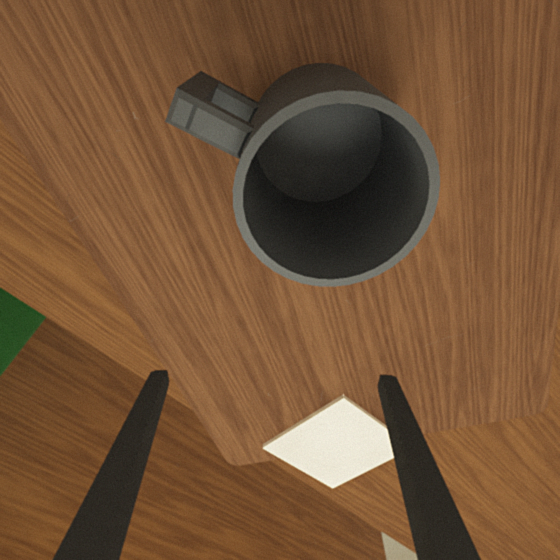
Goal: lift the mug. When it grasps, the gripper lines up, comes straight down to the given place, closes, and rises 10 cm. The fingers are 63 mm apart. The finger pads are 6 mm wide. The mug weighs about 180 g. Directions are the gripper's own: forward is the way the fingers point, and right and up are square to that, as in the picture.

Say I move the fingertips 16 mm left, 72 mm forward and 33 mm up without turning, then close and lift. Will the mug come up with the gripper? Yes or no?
Yes

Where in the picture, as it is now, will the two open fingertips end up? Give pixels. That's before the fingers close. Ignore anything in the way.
(160, 181) and (316, 185)
